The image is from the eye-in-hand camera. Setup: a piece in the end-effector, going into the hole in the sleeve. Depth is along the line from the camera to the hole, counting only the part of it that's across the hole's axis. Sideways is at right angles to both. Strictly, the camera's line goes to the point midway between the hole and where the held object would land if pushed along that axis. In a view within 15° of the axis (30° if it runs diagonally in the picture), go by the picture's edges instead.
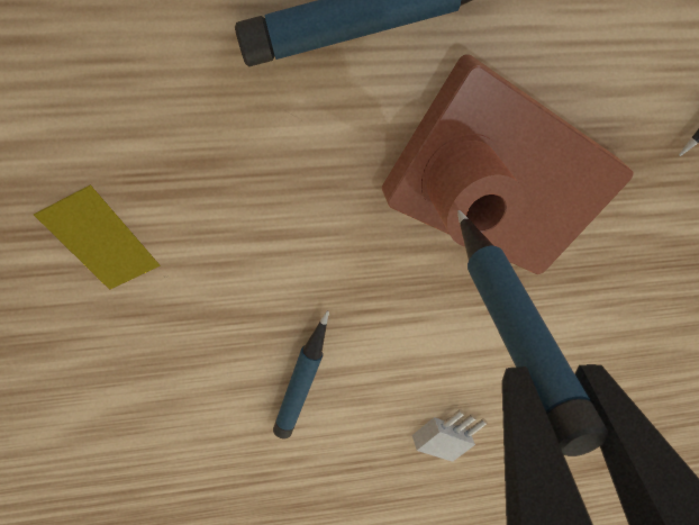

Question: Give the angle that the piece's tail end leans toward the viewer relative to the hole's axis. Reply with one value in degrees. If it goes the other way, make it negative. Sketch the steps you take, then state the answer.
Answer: Leading end at (458,211)
50 mm back along its center line: (509,305)
If it were straight, that would be at (511,301)
The difference has a component of 1.9 px away from the viewer
At about 2.25 px/mm, that's 1.9 / 2.25 = 0.8 mm
Its tail end leans asin(0.8 / 50) = 1° that way, so its leading end points toward the viewer
=> -1
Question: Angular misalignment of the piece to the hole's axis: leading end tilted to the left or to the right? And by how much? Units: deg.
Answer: Right, 1 degree
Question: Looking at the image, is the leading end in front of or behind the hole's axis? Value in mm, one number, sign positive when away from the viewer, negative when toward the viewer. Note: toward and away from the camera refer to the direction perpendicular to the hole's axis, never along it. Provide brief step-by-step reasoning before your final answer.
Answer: Leading end at (458,211), hole at (486,213)
Gap along the axis ≈ 1.2 mm
Pushed straight in, it lands at (457,209)
Its miss has a component of 19.6 px toward the viewer
Scale that way ≈ 2.2 px/mm
Offset = 19.6 / 2.2 = 8.9 mm
=> -8.9
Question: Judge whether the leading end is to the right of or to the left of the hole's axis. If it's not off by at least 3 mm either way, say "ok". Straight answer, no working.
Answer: Left
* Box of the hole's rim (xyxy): [466, 194, 505, 231]
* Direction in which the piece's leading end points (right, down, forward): [-0.17, -0.77, 0.61]
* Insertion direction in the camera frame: [-0.18, -0.75, 0.64]
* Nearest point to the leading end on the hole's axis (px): (487,215)
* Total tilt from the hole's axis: 2 degrees
